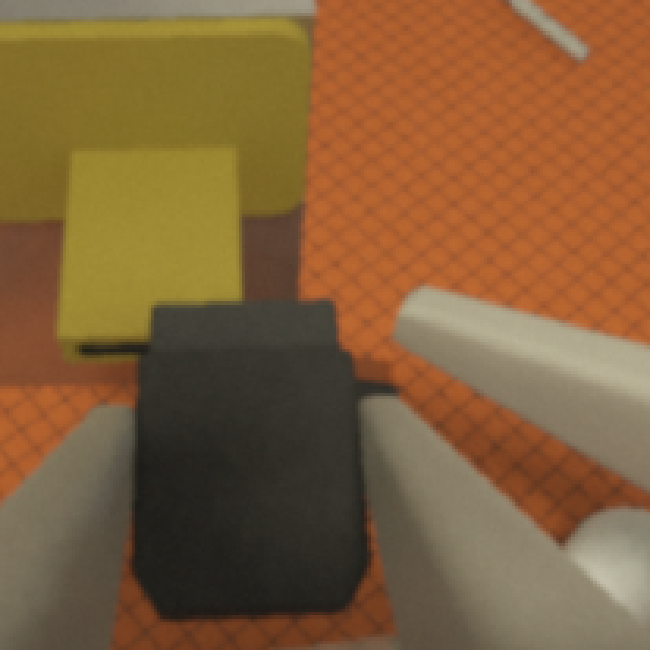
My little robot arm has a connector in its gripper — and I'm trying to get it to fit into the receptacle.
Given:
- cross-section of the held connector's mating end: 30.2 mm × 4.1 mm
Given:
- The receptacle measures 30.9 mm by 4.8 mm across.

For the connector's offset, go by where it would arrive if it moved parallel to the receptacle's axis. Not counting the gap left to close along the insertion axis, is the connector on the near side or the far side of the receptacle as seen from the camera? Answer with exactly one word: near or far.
near

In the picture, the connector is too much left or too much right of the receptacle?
Too much right

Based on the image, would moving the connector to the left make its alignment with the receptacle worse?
No

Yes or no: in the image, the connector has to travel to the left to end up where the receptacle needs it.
Yes
